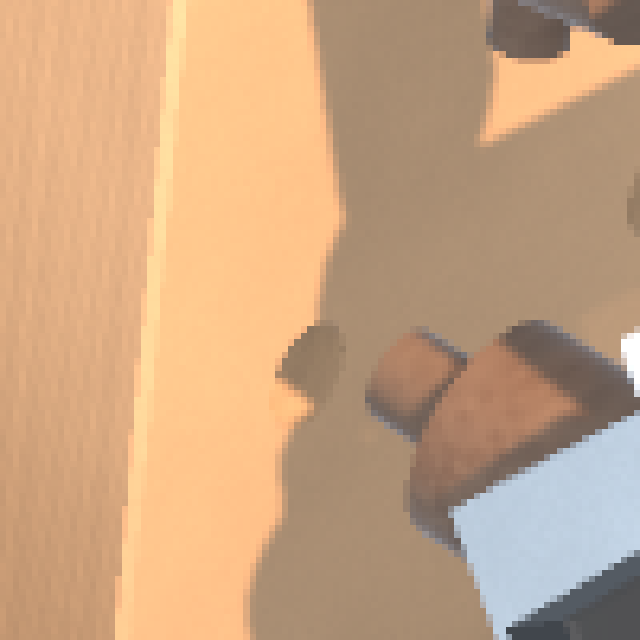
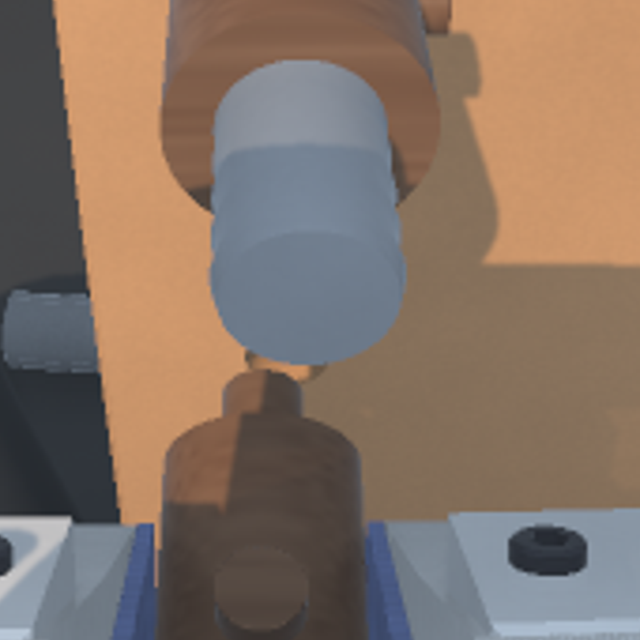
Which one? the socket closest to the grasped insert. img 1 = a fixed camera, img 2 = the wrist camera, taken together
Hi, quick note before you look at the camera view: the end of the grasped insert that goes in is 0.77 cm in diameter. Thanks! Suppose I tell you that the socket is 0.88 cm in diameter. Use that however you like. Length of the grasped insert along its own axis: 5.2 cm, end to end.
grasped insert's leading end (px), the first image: [398, 372]
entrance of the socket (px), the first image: [307, 375]
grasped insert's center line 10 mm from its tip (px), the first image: [501, 437]
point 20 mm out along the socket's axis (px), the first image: [515, 477]
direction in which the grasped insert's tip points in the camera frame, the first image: [-0.70, -0.47, 0.54]
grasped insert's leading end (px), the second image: [262, 392]
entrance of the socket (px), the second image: [287, 357]
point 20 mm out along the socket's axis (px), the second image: [291, 510]
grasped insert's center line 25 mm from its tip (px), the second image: [261, 629]
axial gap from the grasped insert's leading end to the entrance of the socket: 10 mm
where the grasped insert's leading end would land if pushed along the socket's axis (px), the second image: [261, 317]
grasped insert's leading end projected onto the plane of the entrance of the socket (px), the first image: [291, 321]
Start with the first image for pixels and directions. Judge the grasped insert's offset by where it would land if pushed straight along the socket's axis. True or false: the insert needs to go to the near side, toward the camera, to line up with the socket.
False
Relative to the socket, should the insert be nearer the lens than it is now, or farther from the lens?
Farther
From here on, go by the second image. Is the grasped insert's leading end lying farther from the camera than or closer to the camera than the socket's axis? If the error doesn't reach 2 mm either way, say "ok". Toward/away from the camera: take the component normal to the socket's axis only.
closer
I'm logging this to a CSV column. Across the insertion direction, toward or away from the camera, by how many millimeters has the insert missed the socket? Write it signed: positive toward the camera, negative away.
6
